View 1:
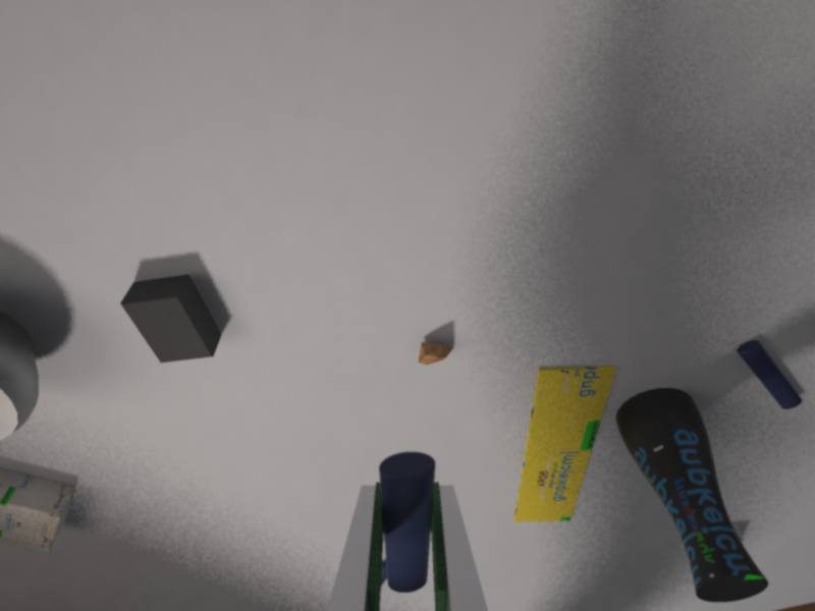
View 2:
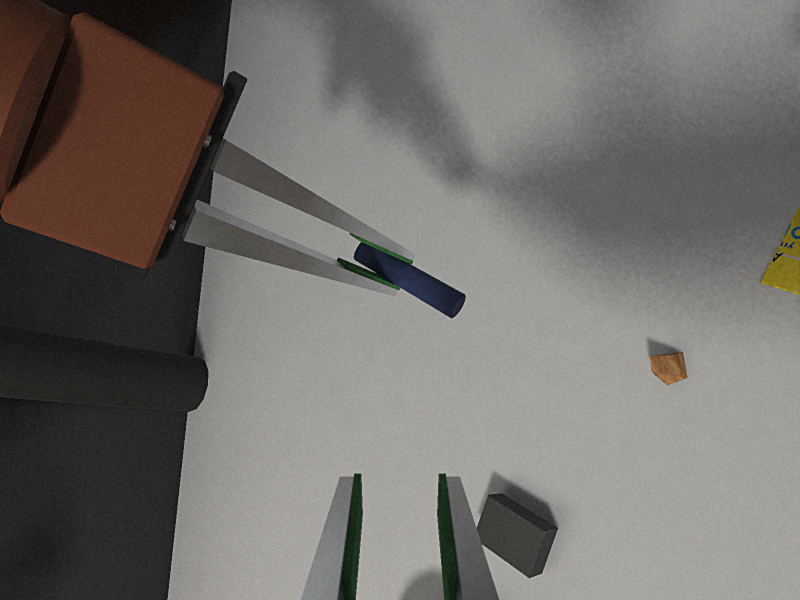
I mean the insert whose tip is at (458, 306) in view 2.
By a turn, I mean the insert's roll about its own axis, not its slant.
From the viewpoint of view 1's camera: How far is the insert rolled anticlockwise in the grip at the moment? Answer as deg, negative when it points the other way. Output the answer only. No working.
6.7
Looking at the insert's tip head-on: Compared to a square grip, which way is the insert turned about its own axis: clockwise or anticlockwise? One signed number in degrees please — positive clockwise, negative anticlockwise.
6.7
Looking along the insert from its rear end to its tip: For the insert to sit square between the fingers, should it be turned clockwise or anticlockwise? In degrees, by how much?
clockwise, 6.7°
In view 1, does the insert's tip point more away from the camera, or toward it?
away
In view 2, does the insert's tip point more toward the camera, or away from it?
toward
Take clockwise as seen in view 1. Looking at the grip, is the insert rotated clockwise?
no
